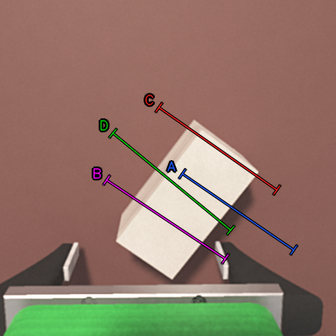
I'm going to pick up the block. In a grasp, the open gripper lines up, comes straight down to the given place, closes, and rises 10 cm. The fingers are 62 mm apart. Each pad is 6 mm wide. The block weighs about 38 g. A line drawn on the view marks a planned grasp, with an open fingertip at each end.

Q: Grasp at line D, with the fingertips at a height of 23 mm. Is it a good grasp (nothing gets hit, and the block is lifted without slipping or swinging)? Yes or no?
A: Yes
